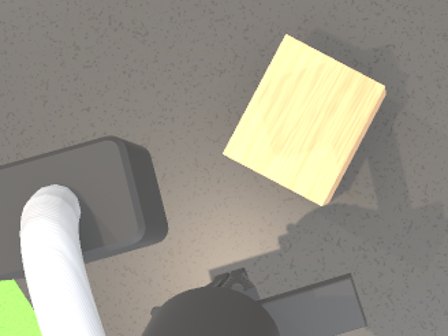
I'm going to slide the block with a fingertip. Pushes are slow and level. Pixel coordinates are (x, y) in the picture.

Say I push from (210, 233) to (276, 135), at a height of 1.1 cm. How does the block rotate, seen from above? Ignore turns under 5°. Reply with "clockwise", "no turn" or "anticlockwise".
clockwise
